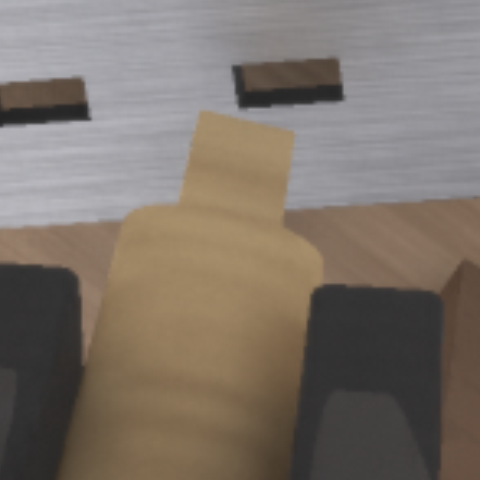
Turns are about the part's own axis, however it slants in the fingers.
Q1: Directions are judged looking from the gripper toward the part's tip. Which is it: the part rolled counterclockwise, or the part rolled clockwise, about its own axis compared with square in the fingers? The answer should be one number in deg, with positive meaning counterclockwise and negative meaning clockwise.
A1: -12

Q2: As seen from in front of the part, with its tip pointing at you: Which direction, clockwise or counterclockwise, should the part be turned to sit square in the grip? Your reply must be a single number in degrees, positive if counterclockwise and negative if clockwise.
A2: -12

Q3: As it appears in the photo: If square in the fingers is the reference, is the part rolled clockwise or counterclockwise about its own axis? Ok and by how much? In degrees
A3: clockwise, 12°
